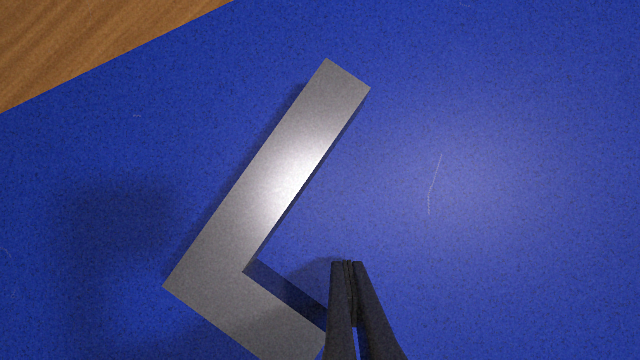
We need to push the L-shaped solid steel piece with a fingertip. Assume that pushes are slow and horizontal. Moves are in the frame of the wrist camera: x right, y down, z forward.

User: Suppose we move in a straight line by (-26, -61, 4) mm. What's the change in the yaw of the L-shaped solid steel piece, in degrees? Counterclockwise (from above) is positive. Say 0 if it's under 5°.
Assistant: 26
